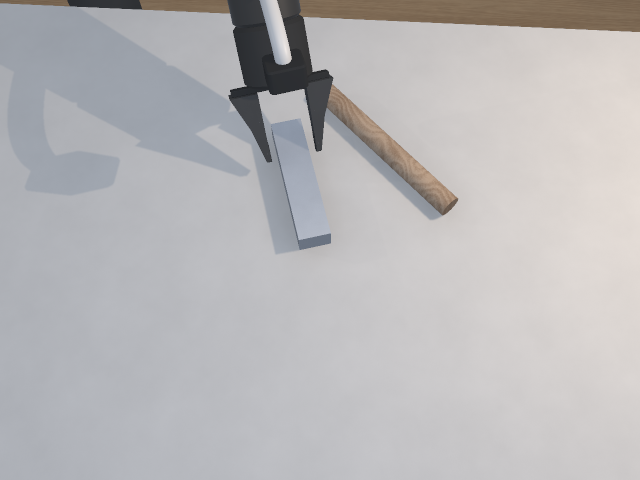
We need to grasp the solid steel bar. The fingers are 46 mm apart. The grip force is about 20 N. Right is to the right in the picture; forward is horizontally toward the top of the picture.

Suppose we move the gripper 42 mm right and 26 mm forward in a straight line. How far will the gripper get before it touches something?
About 9 mm
